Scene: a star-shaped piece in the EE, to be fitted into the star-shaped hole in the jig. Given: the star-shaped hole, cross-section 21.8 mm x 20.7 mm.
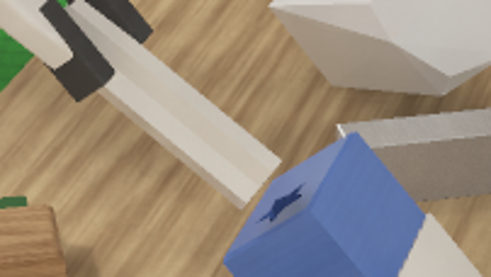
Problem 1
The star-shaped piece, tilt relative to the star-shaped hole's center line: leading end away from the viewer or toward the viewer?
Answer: Toward
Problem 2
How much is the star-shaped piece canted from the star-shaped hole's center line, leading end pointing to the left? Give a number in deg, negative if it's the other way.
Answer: -11
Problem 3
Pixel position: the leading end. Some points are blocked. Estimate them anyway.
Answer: (261, 186)
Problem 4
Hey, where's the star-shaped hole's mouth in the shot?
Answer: (282, 204)
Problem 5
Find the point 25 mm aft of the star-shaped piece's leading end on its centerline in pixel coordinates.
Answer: (201, 136)
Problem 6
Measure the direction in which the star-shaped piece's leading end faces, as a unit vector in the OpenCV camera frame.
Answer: [0.77, 0.63, -0.05]
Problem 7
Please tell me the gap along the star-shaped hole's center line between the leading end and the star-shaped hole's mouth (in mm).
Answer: 10.8
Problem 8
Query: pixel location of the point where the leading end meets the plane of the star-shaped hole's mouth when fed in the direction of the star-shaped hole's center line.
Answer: (282, 211)
